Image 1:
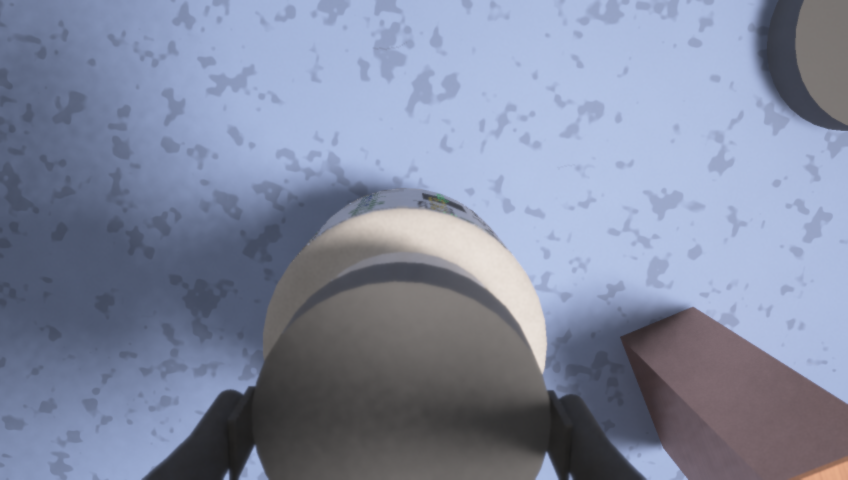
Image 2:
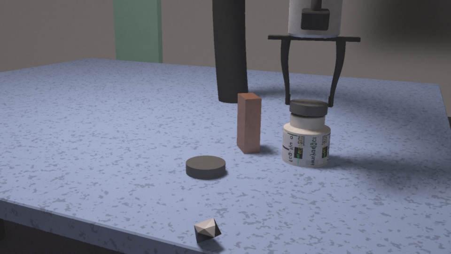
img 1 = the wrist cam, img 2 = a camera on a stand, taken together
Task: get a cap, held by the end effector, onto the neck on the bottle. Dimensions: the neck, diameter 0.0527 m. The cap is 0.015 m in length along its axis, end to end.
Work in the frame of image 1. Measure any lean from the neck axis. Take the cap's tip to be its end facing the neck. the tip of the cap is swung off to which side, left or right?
right

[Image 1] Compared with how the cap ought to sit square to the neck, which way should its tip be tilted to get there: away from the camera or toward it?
Away from the camera
